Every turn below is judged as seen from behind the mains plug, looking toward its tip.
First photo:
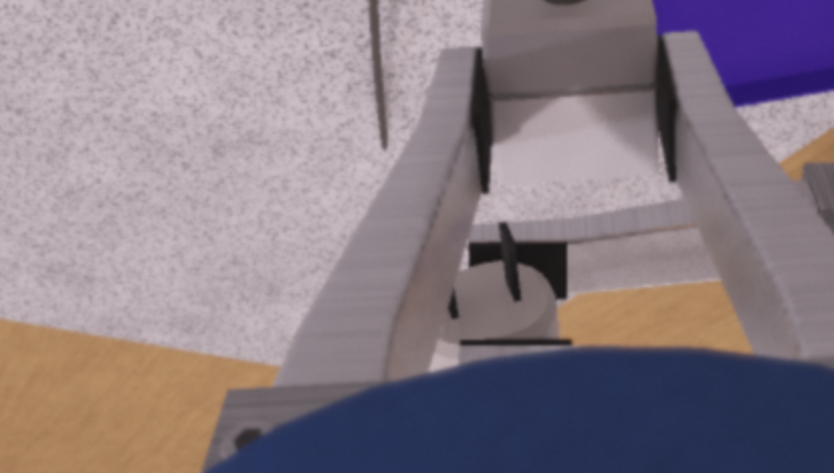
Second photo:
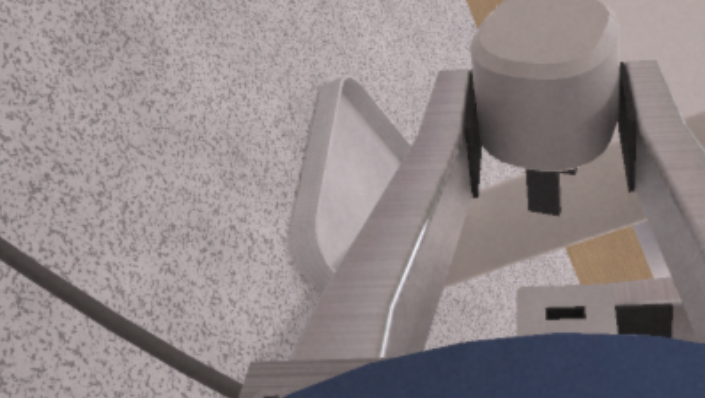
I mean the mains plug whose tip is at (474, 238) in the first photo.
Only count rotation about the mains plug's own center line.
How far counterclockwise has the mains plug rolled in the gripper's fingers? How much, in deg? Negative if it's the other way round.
-17
